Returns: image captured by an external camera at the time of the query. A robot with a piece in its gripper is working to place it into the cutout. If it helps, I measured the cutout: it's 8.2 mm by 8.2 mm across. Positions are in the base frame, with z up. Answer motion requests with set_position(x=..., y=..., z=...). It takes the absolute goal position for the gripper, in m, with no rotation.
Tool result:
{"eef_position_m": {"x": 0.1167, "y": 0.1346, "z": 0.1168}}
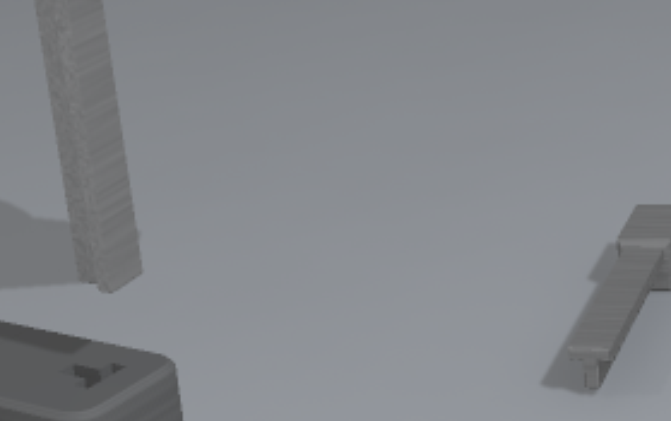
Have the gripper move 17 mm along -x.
set_position(x=0.0997, y=0.1346, z=0.1168)

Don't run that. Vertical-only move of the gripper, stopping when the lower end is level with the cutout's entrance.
set_position(x=0.1167, y=0.1346, z=0.1055)
